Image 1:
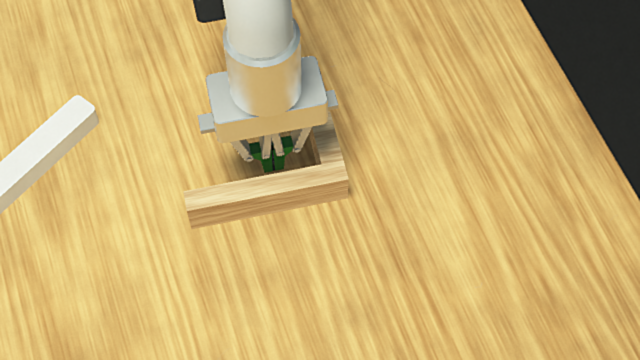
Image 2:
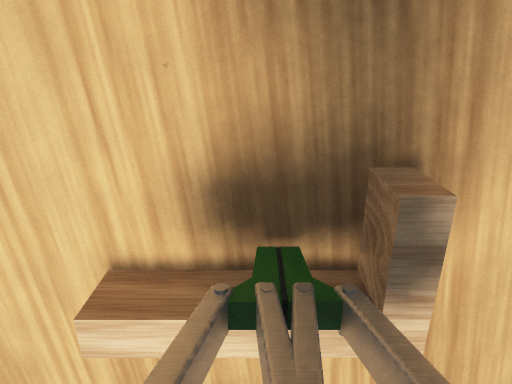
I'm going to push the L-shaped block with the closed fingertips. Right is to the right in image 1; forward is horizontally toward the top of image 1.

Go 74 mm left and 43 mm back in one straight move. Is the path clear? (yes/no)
no
